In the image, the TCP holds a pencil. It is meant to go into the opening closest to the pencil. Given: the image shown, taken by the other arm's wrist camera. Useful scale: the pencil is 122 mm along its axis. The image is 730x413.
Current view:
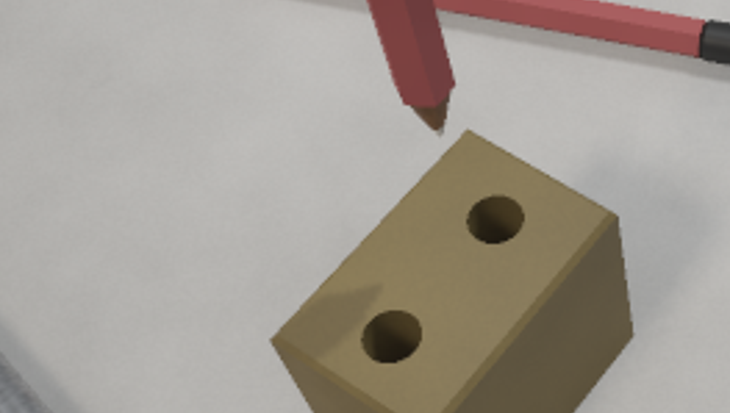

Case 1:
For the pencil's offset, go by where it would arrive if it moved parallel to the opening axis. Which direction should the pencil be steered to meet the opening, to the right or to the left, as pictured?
It should be steered to the right.
